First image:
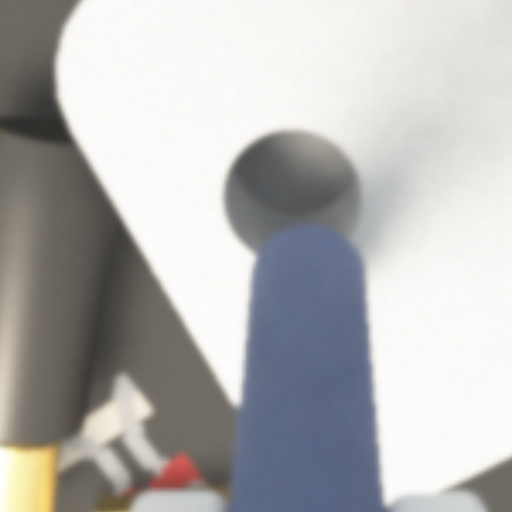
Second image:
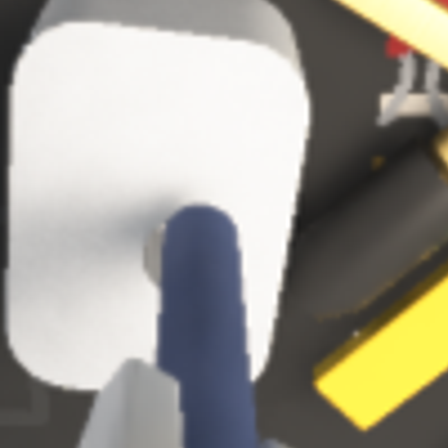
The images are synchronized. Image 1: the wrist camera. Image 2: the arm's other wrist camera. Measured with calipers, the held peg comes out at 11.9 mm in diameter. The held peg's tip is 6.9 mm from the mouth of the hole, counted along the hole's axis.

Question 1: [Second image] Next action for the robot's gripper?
Tilt the held peg's back end 2° away from the camera, pivoting on its tip. Move the held peg 2.3 mm left and 6.6 mm away from the camera. Then guide it straight in.
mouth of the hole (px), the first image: [291, 198]
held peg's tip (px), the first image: [307, 282]
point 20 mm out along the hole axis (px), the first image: [286, 251]
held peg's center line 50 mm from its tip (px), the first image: [307, 489]
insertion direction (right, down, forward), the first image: [0.01, -0.42, 0.91]
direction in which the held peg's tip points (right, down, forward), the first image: [0.00, -0.45, 0.89]
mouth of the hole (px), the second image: [186, 259]
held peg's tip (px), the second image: [201, 240]
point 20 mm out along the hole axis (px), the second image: [183, 318]
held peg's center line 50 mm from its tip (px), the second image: [203, 408]
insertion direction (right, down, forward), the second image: [0.00, -0.56, 0.83]
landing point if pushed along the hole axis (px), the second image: [201, 221]
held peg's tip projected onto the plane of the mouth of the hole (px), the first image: [308, 263]
